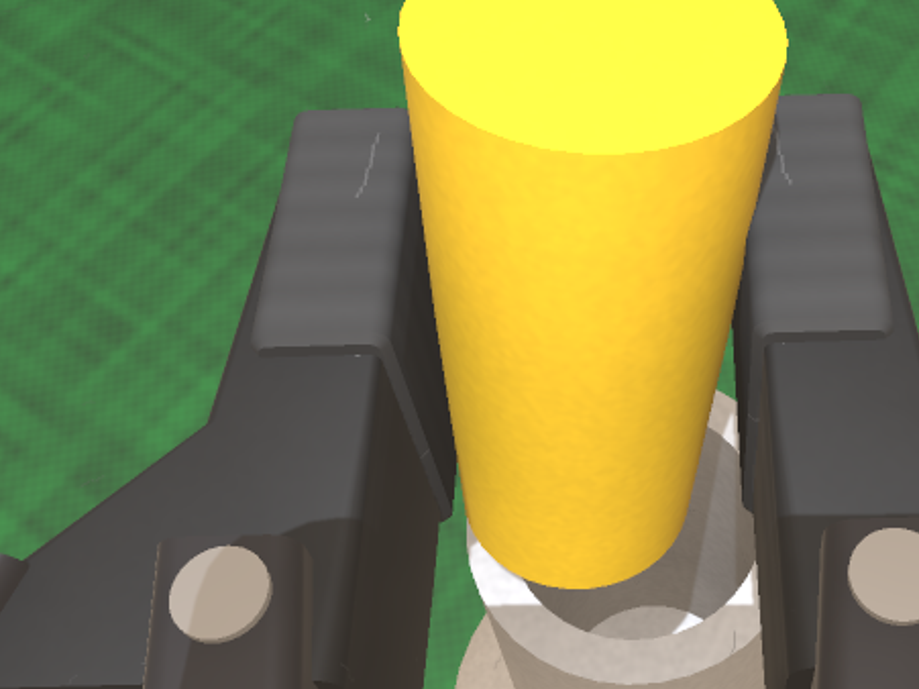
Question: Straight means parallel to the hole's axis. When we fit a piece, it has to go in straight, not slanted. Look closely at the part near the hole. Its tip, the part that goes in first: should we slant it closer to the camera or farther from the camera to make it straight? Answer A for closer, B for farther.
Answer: B
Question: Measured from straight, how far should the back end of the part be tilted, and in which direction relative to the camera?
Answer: 7°, toward the camera
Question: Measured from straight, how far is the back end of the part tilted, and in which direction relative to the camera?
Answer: 7°, away from the camera
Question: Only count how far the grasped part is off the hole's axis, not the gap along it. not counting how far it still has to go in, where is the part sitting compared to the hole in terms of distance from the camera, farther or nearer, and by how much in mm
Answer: farther, 2.2 mm
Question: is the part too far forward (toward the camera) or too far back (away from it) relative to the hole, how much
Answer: too far back, 2.2 mm
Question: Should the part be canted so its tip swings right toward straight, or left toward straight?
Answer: Right
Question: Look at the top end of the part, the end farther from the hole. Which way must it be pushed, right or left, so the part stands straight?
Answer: Left
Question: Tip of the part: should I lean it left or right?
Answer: Right.
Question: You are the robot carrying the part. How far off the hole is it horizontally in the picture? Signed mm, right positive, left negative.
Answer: -4.1 mm
